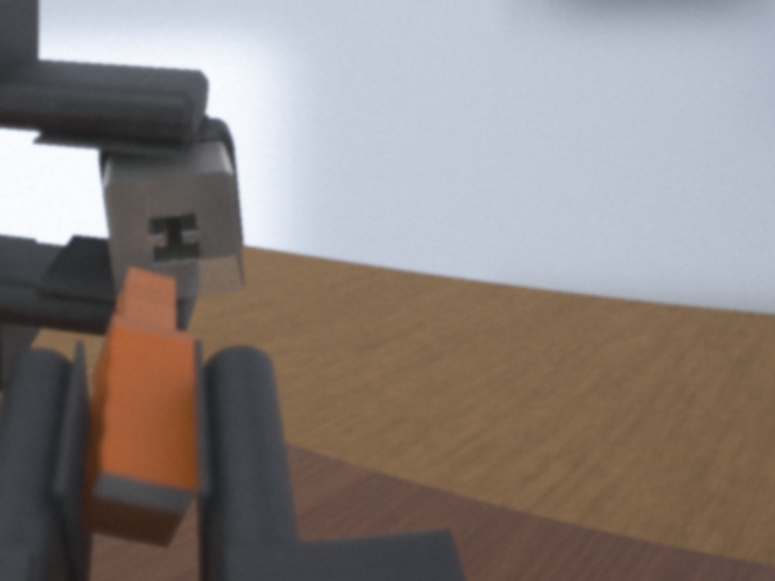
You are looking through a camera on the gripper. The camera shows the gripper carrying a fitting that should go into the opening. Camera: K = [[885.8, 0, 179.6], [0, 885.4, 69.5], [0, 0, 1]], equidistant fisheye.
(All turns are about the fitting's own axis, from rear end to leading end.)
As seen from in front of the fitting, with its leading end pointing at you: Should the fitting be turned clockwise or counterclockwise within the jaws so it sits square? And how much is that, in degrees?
19 degrees clockwise

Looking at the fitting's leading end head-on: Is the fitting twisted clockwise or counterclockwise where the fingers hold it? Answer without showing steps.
Counterclockwise

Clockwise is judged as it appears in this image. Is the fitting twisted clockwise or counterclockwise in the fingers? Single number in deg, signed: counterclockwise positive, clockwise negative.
-19
